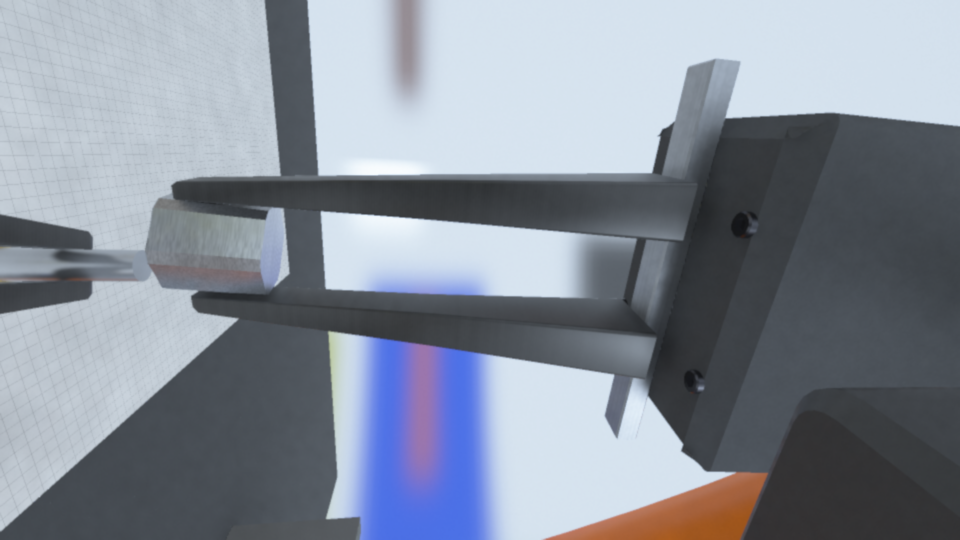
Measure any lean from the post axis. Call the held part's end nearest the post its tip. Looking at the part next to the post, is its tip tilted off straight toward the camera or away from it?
Its tip is tilted off toward the camera.
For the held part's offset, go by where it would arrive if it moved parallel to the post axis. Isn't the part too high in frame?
Yes
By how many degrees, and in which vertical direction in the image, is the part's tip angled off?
4.5° up
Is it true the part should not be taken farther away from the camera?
No
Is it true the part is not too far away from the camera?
Yes
